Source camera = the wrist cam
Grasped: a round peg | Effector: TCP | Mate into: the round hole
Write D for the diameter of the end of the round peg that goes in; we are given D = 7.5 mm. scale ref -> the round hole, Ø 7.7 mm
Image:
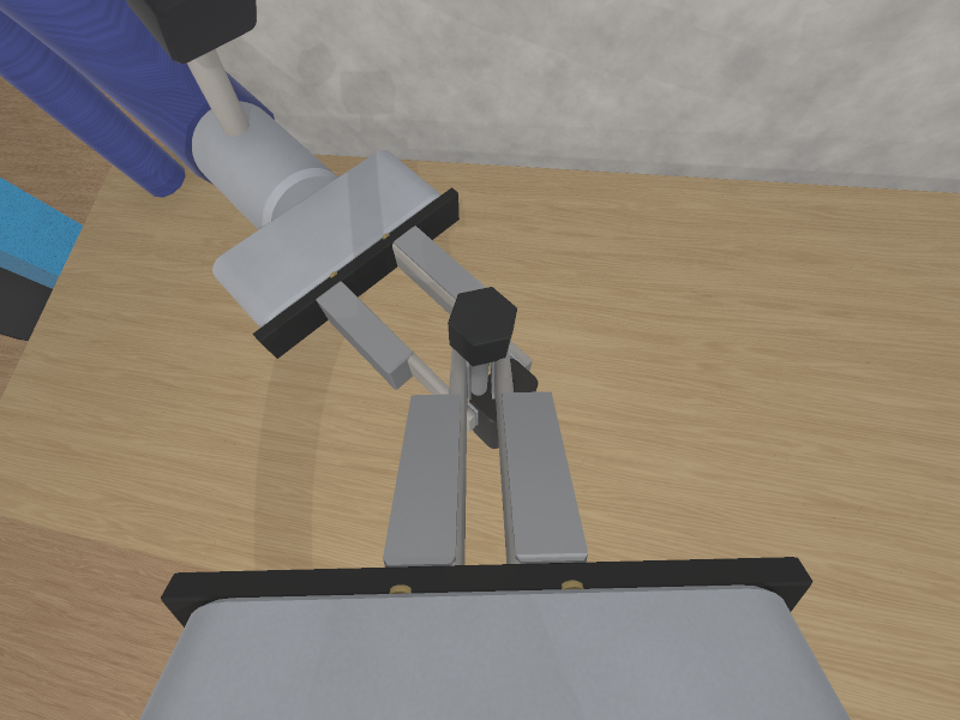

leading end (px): (478, 387)
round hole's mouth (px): (507, 383)
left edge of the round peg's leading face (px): (470, 387)
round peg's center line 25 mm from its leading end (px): (479, 364)
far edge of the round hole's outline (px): (507, 376)
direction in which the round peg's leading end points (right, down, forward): [-0.03, 0.43, 0.90]
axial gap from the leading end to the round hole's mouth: 0 mm
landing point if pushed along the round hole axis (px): (478, 387)
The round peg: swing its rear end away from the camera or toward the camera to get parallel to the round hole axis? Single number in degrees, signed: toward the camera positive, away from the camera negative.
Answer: 1.1
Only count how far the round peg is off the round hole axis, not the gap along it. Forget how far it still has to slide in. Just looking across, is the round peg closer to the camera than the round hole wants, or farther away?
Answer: closer
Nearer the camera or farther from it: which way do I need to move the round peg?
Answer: Farther from it.
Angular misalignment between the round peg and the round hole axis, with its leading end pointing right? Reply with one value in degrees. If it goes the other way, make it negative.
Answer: -2.2
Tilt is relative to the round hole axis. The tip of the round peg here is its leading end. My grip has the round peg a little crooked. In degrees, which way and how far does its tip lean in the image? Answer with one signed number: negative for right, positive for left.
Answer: 2.2°
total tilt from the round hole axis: 2.4°
